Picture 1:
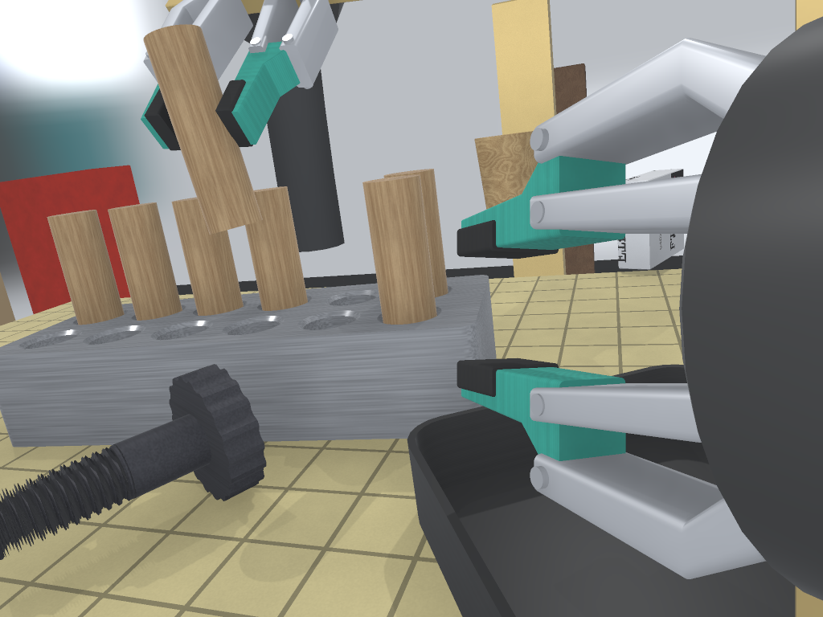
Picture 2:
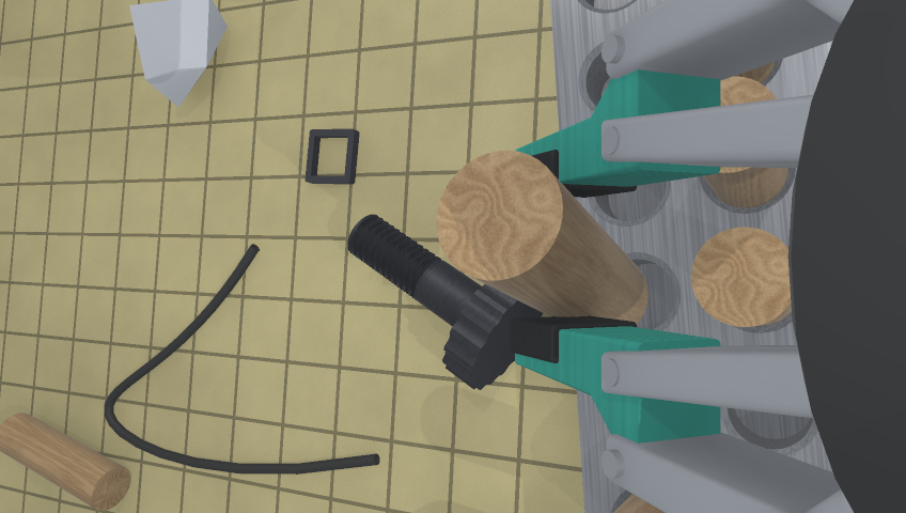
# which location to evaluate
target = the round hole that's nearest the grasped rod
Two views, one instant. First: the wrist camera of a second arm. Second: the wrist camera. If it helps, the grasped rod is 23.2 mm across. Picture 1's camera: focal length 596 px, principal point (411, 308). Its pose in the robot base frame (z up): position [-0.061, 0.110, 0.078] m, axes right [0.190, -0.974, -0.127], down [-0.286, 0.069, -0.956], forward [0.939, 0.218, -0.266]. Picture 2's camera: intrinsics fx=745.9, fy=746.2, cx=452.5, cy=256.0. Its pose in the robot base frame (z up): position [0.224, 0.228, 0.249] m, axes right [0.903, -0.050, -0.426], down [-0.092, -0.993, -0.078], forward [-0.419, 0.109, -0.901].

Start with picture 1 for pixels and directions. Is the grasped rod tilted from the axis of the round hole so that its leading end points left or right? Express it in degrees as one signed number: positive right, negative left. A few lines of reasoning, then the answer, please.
Leading end at (236, 227)
50 mm back along its center line: (197, 110)
If it were straight, that would be at (211, 106)
The difference has a component of 14.4 px left
At about 2.53 px/mm, that's 14.4 / 2.53 = 5.7 mm
Its tail end leans asin(5.7 / 50) = 7° that way, so its leading end points right
So: 7

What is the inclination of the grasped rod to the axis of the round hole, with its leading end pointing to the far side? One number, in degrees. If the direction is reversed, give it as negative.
-5

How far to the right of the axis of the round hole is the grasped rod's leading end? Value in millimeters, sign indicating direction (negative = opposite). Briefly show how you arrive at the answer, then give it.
Leading end at (236, 227), round hole at (253, 324)
Gap along the axis ≈ 44.3 mm
Pushed straight in, it lands at (256, 324)
Its miss has a component of 3.3 px right
Scale that way ≈ 2.29 px/mm
Offset = 3.3 / 2.29 = 1.4 mm
So: 1.4
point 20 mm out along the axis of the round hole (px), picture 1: (244, 282)
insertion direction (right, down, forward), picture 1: [0.13, 0.96, 0.27]
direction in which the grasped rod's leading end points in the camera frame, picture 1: [0.26, 0.94, 0.21]
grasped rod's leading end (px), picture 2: (604, 295)
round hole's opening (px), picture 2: (636, 295)
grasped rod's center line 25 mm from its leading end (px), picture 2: (580, 277)
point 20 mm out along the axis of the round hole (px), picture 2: (622, 293)
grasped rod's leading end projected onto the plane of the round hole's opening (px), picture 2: (637, 299)
